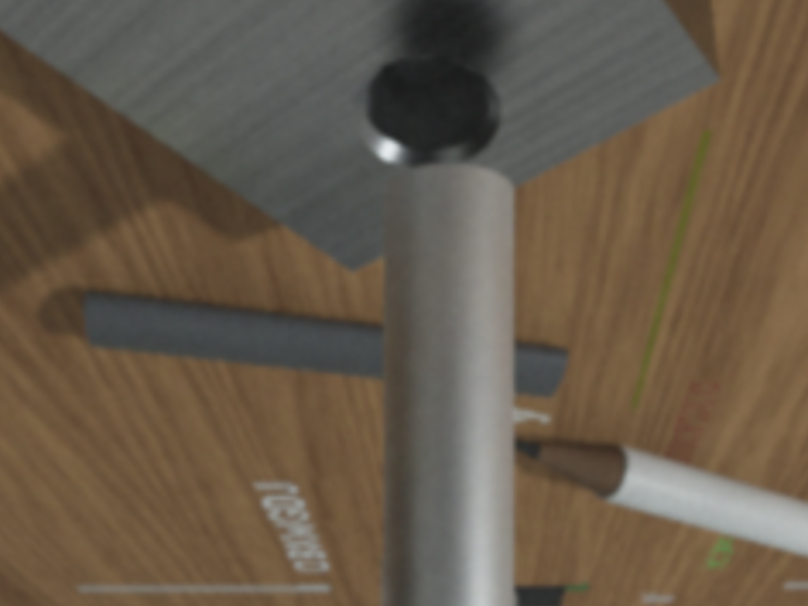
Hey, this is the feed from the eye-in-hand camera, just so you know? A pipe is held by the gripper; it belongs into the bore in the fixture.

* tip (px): (448, 192)
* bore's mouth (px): (426, 115)
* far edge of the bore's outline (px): (426, 160)
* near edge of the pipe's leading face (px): (449, 163)
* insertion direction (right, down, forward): [0.01, -0.94, 0.35]
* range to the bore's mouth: 13.8 cm
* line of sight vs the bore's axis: 46 degrees
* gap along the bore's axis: 12.0 mm
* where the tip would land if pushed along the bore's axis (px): (449, 110)
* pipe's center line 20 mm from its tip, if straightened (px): (447, 340)
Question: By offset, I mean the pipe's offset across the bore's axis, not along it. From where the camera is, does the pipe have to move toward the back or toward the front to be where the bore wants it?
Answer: back
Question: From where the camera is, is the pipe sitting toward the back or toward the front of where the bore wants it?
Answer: front
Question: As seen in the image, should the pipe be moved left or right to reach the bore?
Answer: Left
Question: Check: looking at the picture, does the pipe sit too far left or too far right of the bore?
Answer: Too far right
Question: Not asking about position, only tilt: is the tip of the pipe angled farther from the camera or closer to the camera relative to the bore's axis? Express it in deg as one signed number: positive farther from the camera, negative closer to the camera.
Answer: -17
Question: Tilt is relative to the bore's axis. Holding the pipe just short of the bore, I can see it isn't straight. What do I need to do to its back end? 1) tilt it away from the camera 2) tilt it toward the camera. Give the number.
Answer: 2
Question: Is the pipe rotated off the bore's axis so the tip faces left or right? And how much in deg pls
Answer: 1 degree left
